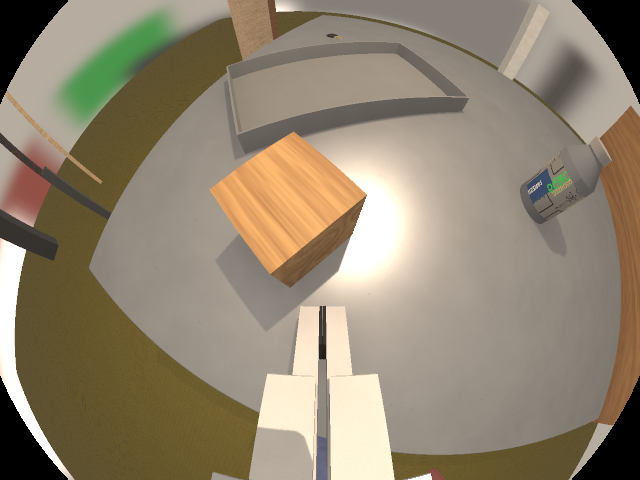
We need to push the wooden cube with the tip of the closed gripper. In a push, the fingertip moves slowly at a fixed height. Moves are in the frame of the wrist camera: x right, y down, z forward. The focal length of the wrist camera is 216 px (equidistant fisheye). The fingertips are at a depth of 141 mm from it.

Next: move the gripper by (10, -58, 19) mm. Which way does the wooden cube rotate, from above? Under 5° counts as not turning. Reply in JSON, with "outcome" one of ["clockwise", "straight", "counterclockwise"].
{"outcome": "counterclockwise"}

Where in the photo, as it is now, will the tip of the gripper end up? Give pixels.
(335, 230)

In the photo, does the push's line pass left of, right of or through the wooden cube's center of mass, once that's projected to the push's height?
Right of it

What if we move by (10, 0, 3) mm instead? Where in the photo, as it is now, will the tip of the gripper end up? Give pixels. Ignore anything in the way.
(337, 312)

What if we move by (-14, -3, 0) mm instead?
(301, 310)

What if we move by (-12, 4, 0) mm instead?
(305, 319)

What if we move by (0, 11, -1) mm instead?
(322, 329)
